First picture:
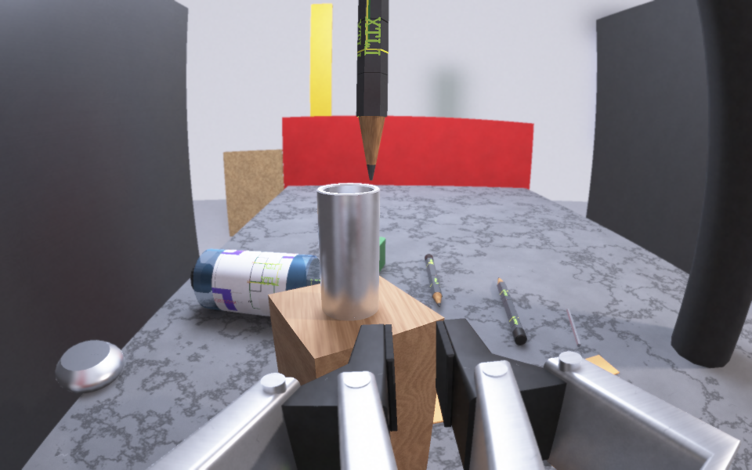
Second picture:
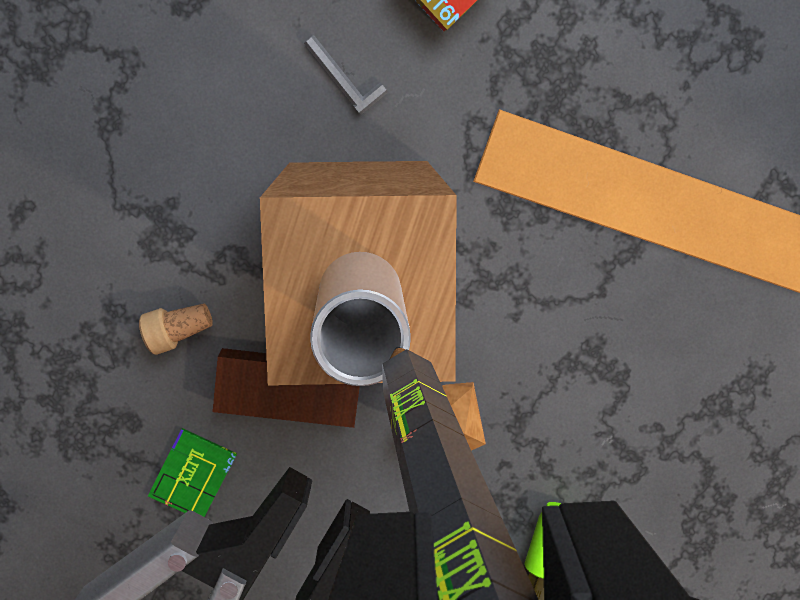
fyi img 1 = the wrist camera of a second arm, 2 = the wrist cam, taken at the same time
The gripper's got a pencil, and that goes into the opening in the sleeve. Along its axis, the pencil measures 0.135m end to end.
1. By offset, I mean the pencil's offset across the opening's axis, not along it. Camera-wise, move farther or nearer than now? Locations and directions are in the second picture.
Nearer

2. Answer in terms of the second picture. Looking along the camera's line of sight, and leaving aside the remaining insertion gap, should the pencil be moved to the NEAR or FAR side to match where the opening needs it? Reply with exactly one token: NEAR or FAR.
NEAR

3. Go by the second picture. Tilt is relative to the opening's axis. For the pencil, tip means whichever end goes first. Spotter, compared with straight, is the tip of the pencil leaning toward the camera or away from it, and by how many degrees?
Away from the camera, 3°

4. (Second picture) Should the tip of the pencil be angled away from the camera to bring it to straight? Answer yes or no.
no

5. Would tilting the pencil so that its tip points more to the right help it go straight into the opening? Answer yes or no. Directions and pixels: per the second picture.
yes

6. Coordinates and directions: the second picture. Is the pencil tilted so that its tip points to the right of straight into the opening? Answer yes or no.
no

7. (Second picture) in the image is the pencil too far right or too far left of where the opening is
too far right

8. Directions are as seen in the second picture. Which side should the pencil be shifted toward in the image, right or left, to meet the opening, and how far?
Left, 8.0 mm
